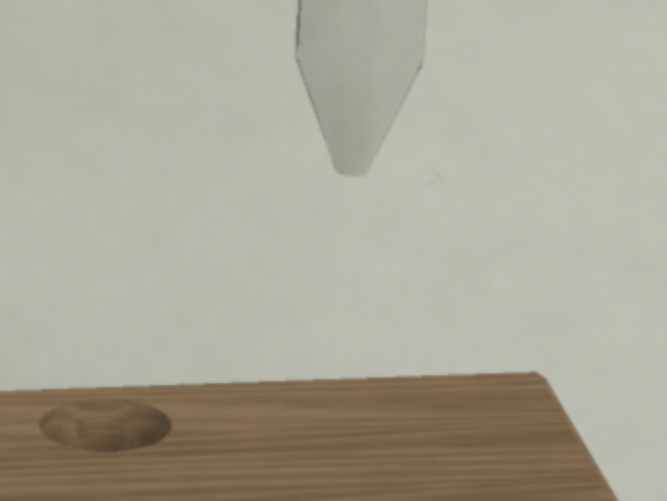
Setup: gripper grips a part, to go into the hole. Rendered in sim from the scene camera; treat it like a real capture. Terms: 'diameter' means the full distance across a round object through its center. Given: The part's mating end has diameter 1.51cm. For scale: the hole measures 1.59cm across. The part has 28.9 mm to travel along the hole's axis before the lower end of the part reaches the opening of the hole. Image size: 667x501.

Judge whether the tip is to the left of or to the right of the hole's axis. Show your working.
Tip at (351, 171), hole at (105, 424)
Gap along the axis ≈ 28.9 mm
Pushed straight in, it lands at (342, 397)
Its miss has a component of 236.6 px to the right
Scale that way ≈ 8.24 px/mm
Offset = 236.6 / 8.24 = 28.7 mm
Answer: Right

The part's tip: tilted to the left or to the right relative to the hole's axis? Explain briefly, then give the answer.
Tip at (351, 171)
10 mm back along its center line: (356, 89)
If it were straight, that would be at (354, 88)
The difference has a component of 2.6 px to the right
At about 8.55 px/mm, that's 2.6 / 8.55 = 0.3 mm
Its rear end leans asin(0.3 / 10) = 2° that way, so its tip points to the left
Answer: Left

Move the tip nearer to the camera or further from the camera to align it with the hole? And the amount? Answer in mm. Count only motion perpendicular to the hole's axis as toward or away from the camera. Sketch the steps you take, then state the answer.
Tip at (351, 171), hole at (105, 424)
Gap along the axis ≈ 28.9 mm
Pushed straight in, it lands at (342, 397)
Its miss has a component of 32.2 px further from the camera
Scale that way ≈ 3.27 px/mm
Offset = 32.2 / 3.27 = 9.8 mm
Answer: Nearer, 9.8 mm
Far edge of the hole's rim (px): (108, 398)
